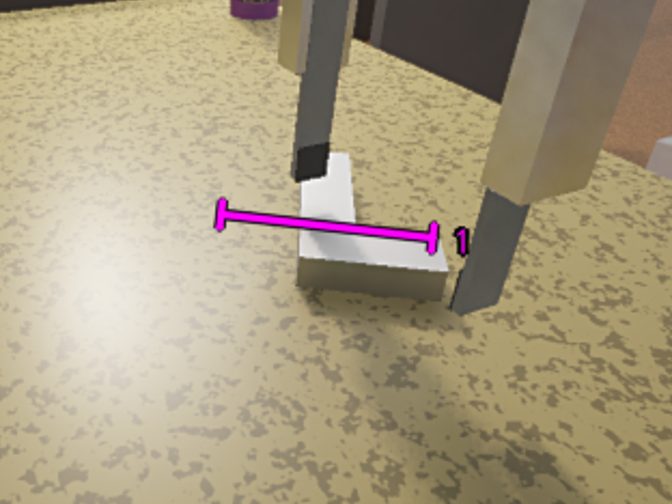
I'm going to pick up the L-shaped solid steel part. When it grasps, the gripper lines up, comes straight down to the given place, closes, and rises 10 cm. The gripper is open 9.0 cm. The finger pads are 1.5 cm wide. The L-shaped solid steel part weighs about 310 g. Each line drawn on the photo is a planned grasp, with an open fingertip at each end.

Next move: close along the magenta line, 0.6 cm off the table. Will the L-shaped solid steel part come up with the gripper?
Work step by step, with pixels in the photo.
Open fingertips: [221, 214] and [432, 237]
Way in: clear.
The fingers overlap it by 0.9 cm from their tips.
Width at the pads: 2.2 cm
Once gripped, the pads press on it head-on.
Weight: about 310 g
Center of mass: [341, 224], 0.6 cm horizontally from the middle of where it's gripped
The pads can hold that.
Answer: Yes.
